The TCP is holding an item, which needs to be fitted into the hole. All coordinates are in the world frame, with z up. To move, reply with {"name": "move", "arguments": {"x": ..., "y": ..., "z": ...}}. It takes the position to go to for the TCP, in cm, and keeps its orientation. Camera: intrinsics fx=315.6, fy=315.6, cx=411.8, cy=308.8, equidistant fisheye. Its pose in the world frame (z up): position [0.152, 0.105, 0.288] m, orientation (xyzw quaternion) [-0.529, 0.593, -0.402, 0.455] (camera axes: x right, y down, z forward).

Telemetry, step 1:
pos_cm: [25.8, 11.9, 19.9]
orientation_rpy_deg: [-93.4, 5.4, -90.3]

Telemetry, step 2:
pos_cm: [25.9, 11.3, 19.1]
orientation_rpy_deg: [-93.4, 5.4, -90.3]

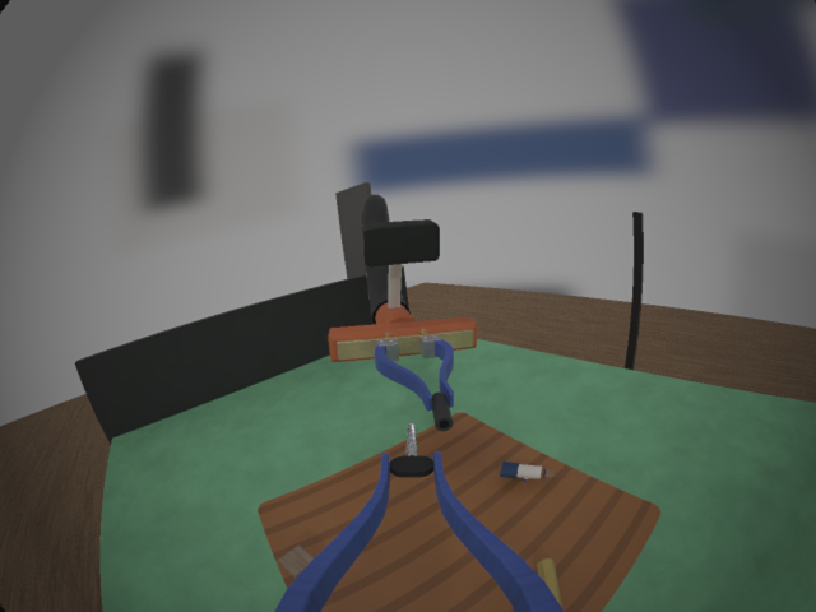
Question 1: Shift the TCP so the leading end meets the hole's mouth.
{"name": "move", "arguments": {"x": 25.9, "y": 9.5, "z": 19.0}}
